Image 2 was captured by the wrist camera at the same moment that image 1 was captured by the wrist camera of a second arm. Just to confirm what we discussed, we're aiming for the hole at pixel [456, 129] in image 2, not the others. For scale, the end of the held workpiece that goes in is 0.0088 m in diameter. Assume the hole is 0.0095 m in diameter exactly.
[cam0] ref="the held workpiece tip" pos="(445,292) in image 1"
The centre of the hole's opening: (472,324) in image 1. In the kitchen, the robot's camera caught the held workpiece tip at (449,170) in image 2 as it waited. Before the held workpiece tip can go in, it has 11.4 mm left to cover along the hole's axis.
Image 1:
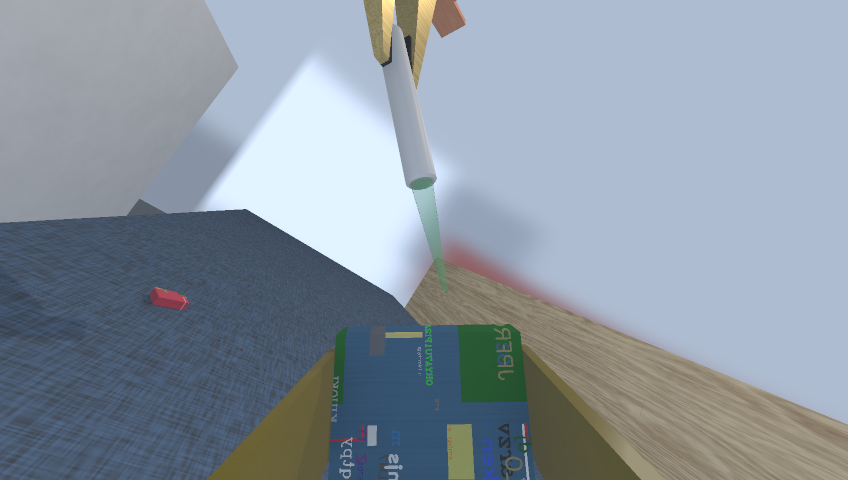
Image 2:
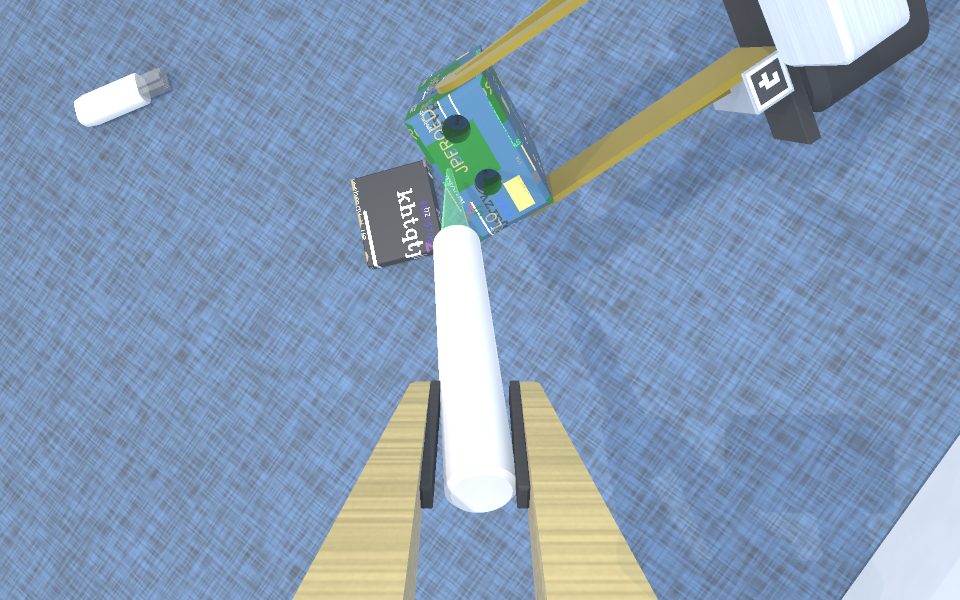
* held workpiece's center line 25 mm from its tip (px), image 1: (431,226)
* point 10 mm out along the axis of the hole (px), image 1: (470,293)
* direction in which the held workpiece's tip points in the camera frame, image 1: [0.19, 0.94, -0.29]
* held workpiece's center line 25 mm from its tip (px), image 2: (453,209)
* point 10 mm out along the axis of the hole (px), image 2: (455,136)
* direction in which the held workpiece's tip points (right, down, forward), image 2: [-0.08, -0.60, 0.80]
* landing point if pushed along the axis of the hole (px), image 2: (450,160)
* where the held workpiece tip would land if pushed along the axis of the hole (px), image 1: (446,325)
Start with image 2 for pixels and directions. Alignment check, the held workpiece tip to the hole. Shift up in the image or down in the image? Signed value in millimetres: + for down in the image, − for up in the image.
-10.4
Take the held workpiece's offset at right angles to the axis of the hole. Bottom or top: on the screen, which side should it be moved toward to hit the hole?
top
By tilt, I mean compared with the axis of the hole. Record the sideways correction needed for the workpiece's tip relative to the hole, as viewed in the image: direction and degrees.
Right, 4°
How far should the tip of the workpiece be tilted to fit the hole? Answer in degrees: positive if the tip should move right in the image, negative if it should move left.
+4°
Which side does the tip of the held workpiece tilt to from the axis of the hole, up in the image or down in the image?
up
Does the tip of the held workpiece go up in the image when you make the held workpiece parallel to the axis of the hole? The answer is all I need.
no
